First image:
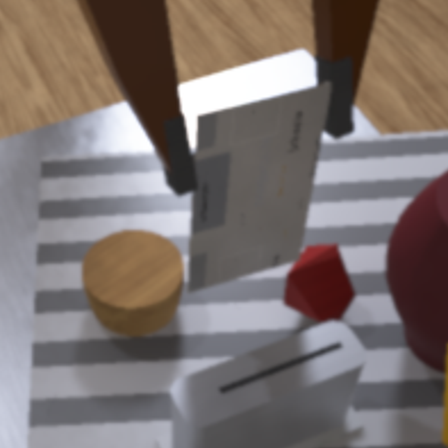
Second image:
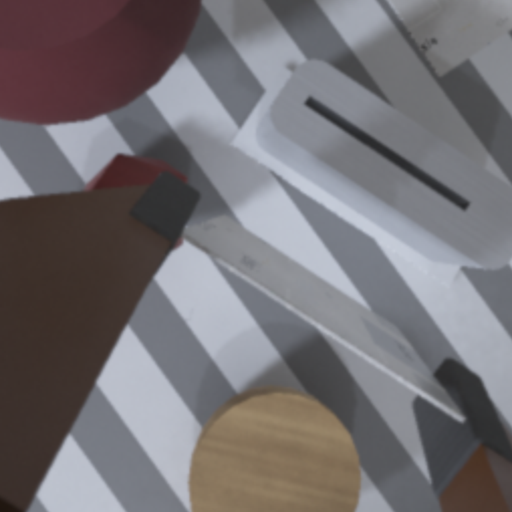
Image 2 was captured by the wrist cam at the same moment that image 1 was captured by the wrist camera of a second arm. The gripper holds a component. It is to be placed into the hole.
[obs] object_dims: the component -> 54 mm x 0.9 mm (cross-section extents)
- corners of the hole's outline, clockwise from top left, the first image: (218, 388), (339, 341), (343, 347), (221, 394)
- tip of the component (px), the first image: (244, 276)
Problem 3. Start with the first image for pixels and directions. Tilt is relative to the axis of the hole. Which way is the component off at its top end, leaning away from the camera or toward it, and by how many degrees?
Away from the camera, 8°
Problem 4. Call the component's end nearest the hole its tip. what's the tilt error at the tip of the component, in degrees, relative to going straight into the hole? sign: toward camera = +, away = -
+8°
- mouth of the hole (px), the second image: (387, 153)
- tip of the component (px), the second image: (309, 272)
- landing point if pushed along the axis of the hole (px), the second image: (303, 270)
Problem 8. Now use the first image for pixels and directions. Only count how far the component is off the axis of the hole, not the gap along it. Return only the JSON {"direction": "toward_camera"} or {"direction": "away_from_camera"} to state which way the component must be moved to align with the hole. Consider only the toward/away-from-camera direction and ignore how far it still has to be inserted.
{"direction": "toward_camera"}
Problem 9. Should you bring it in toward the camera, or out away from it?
In toward the camera
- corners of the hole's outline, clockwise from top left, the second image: (309, 94), (471, 202), (465, 211), (303, 104)
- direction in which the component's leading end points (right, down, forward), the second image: [-0.02, 0.09, 1.00]
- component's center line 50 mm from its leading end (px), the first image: (255, 181)
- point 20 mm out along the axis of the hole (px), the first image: (286, 339)
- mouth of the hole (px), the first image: (281, 367)
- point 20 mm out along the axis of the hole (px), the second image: (406, 146)
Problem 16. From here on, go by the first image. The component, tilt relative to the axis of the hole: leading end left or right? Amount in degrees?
0 deg
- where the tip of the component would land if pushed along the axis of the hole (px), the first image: (242, 294)
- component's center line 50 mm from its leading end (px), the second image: (314, 296)
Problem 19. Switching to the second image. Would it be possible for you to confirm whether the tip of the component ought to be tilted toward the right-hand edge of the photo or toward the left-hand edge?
It ought to be tilted toward the left-hand edge.
